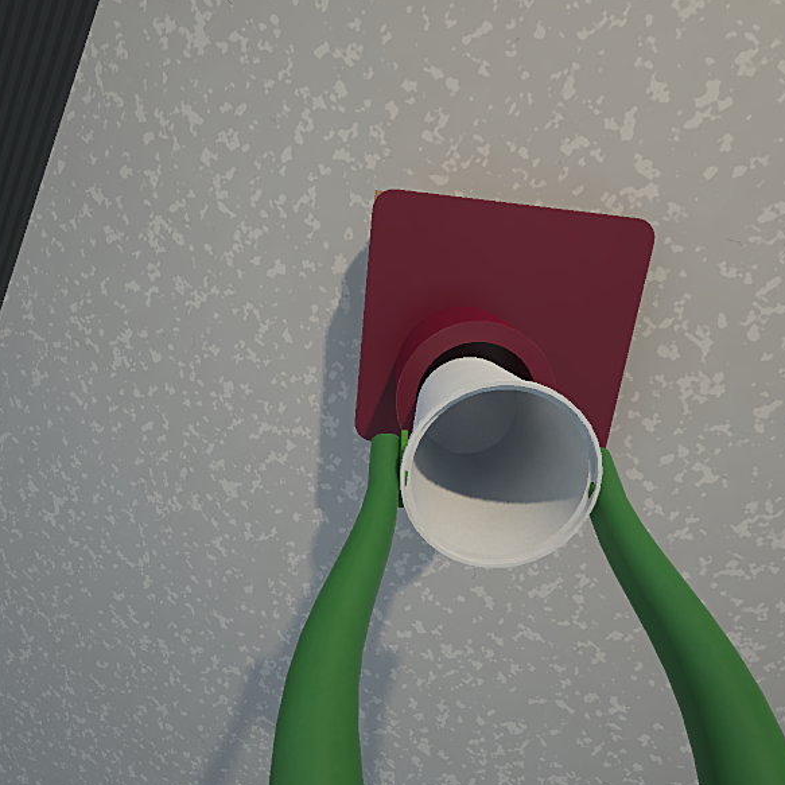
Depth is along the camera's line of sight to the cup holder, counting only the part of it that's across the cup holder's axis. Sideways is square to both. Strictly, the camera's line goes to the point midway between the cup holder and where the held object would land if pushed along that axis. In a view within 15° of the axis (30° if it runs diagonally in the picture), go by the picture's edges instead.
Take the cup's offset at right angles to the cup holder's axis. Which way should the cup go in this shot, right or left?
It should go right.
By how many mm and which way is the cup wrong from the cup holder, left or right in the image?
3.4 mm left
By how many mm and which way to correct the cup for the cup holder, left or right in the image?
3.4 mm right
